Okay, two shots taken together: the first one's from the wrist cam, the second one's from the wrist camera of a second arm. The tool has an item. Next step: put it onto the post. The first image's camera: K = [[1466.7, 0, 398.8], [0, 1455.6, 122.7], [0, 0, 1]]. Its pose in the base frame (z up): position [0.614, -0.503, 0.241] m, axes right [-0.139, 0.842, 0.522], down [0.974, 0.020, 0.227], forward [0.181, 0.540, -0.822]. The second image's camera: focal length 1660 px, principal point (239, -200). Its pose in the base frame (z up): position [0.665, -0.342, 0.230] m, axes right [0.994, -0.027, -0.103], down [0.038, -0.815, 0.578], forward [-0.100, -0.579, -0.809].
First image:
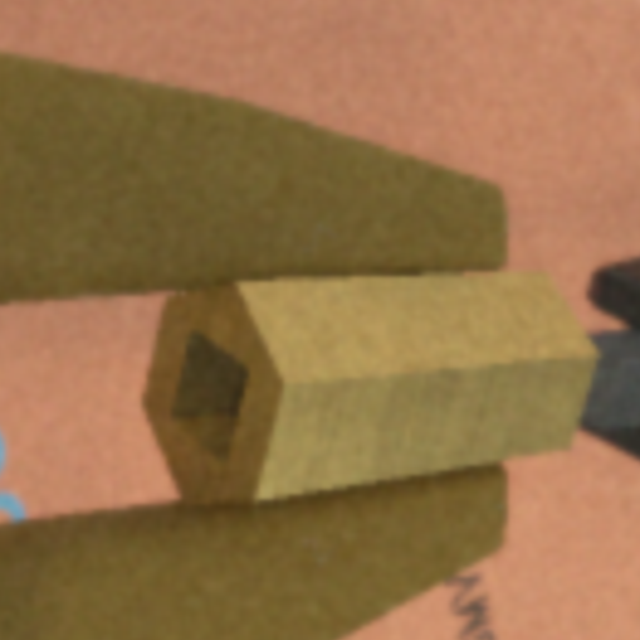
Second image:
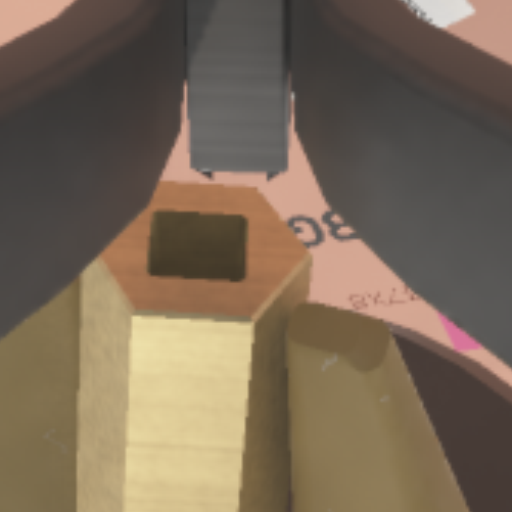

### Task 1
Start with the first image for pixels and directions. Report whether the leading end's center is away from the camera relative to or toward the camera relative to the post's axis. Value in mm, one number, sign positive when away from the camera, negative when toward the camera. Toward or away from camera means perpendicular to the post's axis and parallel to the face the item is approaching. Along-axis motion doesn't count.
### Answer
-2.4
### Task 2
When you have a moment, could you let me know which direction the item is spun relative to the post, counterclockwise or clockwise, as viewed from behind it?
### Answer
Clockwise
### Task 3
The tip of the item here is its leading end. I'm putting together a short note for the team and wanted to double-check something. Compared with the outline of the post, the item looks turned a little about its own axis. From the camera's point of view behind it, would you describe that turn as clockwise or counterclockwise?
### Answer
Clockwise
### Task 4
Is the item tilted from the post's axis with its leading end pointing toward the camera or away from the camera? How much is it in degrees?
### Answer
Away, 7 deg
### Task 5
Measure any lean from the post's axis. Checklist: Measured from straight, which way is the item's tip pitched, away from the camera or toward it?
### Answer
The tip is pitched 7° away from the camera.
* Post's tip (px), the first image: (574, 384)
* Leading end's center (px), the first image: (523, 363)
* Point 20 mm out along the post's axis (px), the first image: (379, 412)
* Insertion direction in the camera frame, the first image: [0.80, 0.00, 0.60]
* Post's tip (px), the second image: (241, 154)
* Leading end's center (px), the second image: (198, 244)
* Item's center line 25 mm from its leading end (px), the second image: (181, 505)
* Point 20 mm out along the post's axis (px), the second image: (246, 360)
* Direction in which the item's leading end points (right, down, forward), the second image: [0.06, -0.90, -0.44]
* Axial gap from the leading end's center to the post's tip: 7.4 mm
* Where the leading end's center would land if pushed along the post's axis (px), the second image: (194, 164)
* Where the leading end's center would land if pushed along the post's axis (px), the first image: (590, 355)
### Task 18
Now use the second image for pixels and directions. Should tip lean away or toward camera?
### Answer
toward
